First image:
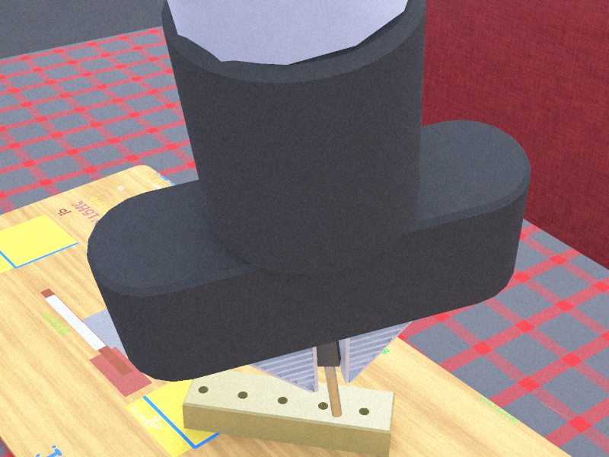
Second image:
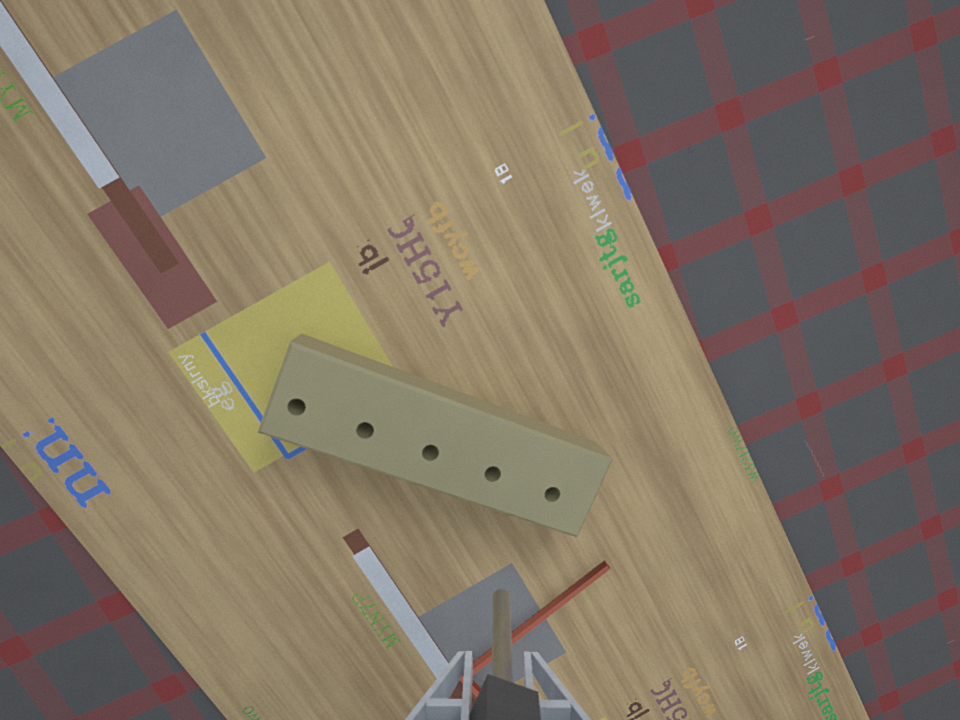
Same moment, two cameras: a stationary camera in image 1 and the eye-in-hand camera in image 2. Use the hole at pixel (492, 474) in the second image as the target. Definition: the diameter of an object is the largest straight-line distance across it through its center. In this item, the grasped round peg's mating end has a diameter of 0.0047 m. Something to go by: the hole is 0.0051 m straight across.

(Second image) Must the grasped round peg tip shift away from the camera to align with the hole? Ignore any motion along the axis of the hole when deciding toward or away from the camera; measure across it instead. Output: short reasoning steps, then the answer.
The second image: leading end at [501, 596], hole at [492, 474]
The first image: leading end at [336, 413], hole at [323, 405]
Let g be the gap along the axis, d the offset away from the second image's camera, and s the offset to the right in the second image
s ≈ -8.2 mm
In the second image it looks 31.4 mm out along the axis: 0.41 g + 0.91 d + 0.05 s = 31.4
In the first image it looks -3.0 mm out along the axis: 0.7 g - 0.6 d + 0.38 s = -3.0
Solving: g = 21.7 mm, d = 25.2 mm
So: No
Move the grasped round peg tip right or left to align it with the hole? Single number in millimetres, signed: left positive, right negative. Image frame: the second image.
-8.2
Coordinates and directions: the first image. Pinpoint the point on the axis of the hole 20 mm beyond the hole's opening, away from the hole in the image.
[324, 375]
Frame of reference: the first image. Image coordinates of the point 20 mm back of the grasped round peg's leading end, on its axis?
[332, 382]
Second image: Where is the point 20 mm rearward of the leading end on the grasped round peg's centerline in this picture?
[502, 649]
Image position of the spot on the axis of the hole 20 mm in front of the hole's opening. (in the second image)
[503, 503]
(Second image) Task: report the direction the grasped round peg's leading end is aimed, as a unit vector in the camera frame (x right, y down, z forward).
[0.03, -0.20, 0.98]
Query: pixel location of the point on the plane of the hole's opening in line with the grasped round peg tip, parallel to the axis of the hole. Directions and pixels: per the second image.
[489, 554]
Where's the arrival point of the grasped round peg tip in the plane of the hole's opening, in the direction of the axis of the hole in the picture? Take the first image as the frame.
[335, 446]
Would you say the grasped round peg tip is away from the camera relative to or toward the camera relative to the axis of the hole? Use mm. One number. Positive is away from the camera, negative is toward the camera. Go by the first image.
-25.7
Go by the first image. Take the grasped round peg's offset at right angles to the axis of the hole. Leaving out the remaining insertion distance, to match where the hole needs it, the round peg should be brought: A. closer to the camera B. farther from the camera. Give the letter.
B
